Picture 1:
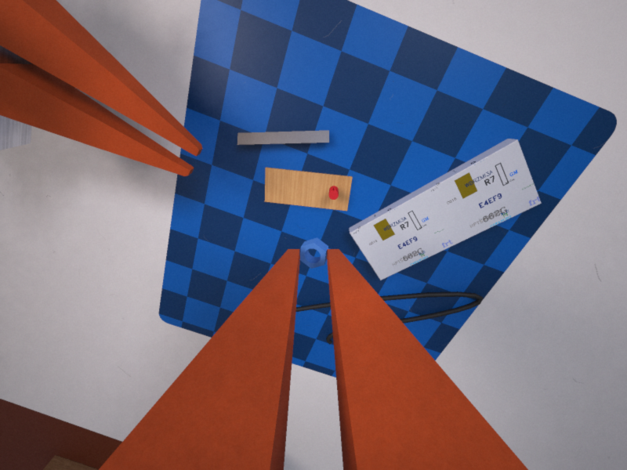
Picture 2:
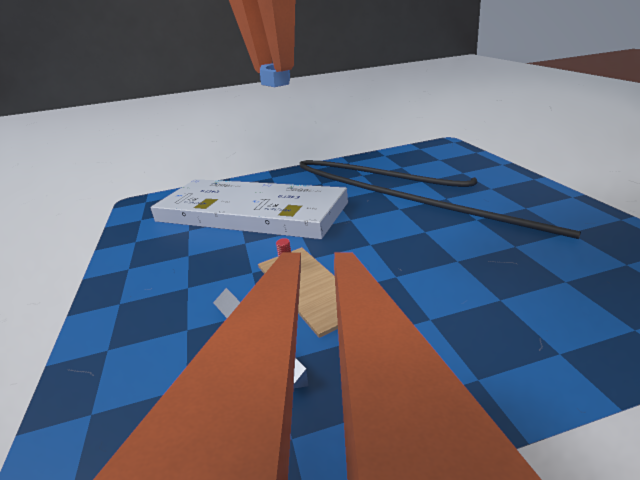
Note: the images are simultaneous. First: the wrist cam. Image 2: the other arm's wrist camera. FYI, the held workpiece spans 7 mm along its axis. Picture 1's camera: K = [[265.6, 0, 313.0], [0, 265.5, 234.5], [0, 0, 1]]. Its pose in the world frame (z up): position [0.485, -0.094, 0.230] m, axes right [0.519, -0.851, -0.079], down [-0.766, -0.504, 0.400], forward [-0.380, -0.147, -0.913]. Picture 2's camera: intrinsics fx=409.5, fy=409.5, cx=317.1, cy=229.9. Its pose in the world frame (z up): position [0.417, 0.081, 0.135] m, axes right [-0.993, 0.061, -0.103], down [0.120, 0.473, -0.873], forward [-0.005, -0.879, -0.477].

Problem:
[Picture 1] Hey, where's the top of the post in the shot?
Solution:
x=333, y=195

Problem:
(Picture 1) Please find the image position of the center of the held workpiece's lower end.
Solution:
x=315, y=250

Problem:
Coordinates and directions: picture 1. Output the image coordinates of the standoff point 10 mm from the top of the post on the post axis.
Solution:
x=333, y=198

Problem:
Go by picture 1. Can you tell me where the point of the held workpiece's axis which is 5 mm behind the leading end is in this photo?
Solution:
x=313, y=254

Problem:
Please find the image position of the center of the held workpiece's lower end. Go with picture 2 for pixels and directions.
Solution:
x=275, y=82

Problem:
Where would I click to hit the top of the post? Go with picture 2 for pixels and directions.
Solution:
x=282, y=241

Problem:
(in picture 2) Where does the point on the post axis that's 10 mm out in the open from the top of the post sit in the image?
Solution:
x=280, y=226

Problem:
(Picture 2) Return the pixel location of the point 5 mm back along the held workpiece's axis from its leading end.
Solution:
x=275, y=71

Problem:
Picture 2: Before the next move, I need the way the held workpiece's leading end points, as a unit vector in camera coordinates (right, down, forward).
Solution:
[0.01, 0.80, 0.60]

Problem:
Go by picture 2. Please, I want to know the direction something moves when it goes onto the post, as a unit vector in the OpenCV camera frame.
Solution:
[0.10, 0.87, 0.48]

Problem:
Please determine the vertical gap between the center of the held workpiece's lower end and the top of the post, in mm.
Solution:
87 mm

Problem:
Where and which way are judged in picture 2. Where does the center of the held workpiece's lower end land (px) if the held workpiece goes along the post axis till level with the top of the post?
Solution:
x=299, y=243

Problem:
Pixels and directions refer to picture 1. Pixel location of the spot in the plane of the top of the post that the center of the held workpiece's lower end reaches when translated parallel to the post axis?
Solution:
x=323, y=202

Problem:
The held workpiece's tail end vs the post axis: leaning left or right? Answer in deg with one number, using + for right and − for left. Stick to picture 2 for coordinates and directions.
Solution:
4.1

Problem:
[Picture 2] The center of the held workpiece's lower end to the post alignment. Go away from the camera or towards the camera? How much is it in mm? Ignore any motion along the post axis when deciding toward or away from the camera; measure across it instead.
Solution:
Away, 5 mm

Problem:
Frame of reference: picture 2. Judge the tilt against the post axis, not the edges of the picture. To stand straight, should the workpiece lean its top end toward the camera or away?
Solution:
away

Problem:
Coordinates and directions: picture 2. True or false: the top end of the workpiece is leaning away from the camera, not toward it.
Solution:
False

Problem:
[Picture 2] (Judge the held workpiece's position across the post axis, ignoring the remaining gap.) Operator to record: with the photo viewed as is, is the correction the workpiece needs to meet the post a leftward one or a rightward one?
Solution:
Leftward

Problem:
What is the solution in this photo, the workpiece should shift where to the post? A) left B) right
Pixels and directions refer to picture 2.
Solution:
A

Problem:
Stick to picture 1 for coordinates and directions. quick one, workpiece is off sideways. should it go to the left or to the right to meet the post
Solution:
to the right

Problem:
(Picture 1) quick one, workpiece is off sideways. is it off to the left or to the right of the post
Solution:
to the left
